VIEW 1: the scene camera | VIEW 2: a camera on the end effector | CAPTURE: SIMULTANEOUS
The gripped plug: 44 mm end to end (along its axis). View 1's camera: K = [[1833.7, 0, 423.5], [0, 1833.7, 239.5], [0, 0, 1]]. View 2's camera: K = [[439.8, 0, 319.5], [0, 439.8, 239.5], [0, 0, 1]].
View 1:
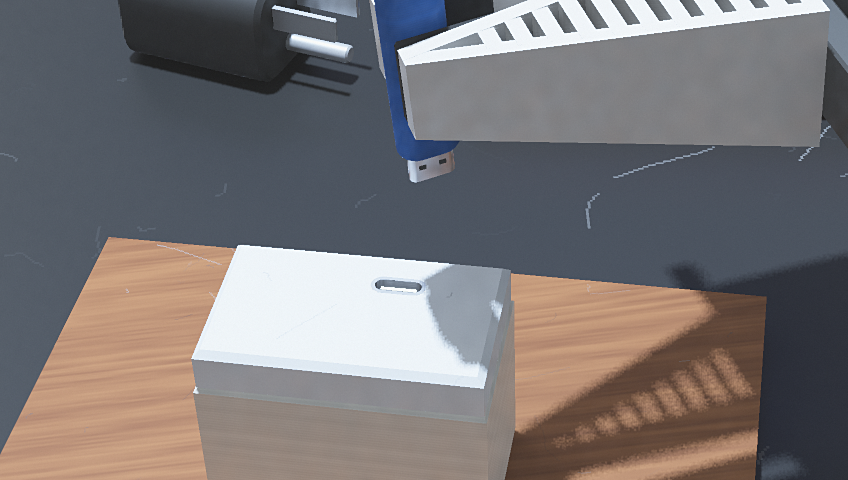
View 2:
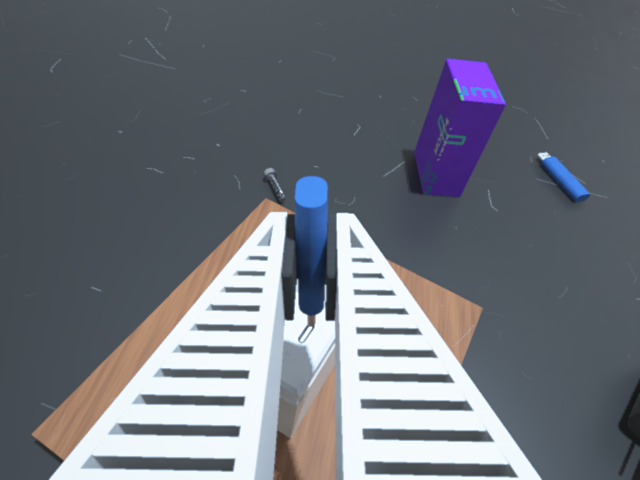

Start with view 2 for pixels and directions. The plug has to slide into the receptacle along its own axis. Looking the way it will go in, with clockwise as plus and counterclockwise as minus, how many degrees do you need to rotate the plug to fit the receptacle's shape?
+29°

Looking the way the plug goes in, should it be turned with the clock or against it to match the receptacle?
With it

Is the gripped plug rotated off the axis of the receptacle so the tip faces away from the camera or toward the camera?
toward

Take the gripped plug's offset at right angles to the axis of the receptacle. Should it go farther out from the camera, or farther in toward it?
Farther out from the camera, 7.3 mm.

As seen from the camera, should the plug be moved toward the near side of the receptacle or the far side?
far

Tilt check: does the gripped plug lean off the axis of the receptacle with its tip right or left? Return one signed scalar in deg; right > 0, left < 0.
6

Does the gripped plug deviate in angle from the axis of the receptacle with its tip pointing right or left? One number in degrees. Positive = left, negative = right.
-6
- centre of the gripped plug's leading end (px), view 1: (432, 173)
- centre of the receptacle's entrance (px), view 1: (398, 286)
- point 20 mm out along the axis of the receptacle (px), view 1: (392, 200)
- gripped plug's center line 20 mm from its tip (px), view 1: (420, 88)
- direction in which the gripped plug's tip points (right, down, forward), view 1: [0.10, 0.68, 0.72]
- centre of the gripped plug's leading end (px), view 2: (311, 315)
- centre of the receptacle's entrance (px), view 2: (306, 332)
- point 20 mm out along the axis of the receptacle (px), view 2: (312, 301)
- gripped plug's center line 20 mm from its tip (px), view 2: (311, 268)
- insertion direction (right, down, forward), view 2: [-0.11, 0.64, 0.76]
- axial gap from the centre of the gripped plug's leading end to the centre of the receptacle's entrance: 24.1 mm
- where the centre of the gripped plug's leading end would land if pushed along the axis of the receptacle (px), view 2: (304, 352)
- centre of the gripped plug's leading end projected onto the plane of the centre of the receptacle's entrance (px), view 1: (437, 277)

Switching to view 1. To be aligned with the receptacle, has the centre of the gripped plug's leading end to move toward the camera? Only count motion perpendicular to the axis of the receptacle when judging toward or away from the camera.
yes

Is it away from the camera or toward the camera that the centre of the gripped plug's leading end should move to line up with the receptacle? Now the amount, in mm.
1.7 mm toward

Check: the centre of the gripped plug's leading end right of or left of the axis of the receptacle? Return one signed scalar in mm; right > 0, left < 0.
7.1
